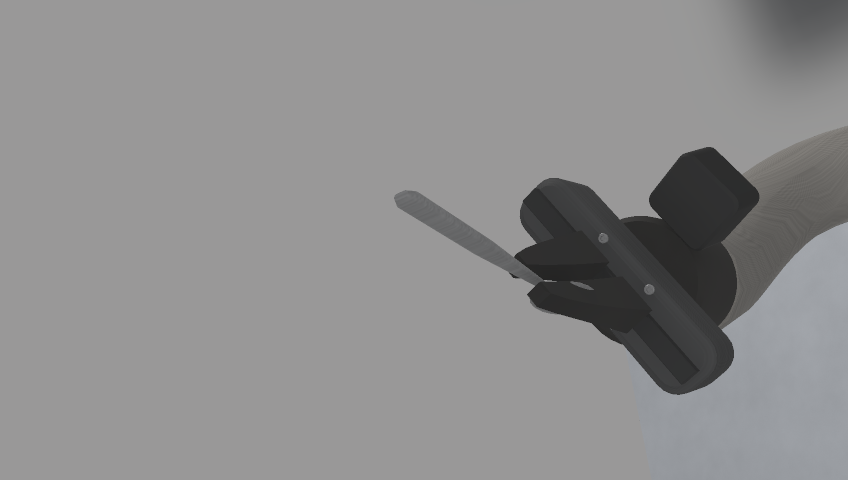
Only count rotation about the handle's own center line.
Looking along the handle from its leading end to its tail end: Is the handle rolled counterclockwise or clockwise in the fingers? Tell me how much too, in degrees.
24° clockwise
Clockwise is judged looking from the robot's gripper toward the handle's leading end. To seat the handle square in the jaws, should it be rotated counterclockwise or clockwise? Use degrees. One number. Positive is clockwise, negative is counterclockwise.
24
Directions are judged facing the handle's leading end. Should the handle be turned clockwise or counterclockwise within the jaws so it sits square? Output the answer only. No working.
counterclockwise
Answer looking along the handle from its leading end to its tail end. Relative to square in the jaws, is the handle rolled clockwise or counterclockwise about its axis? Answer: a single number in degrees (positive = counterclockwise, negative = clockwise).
-24
